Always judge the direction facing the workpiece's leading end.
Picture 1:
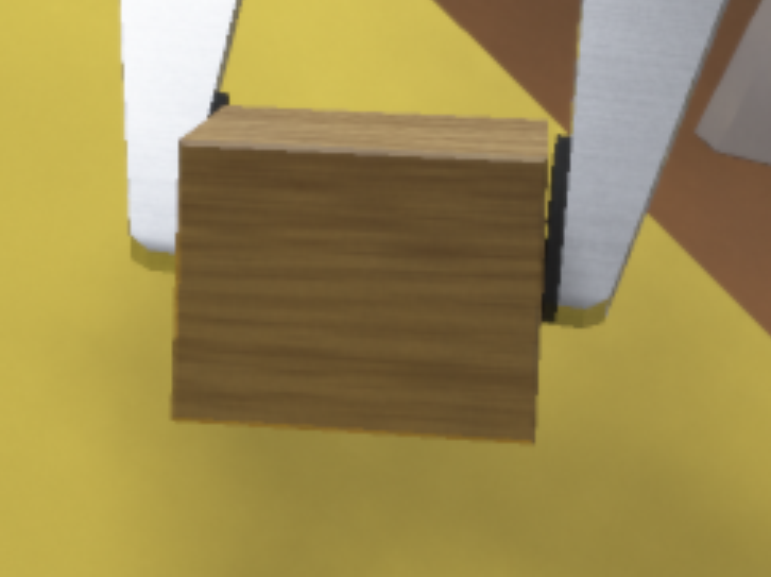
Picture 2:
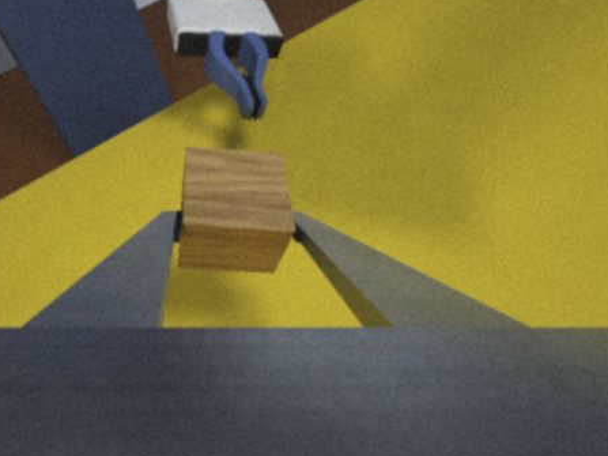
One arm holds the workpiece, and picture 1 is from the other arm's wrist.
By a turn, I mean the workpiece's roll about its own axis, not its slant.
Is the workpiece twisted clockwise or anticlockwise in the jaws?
Anticlockwise
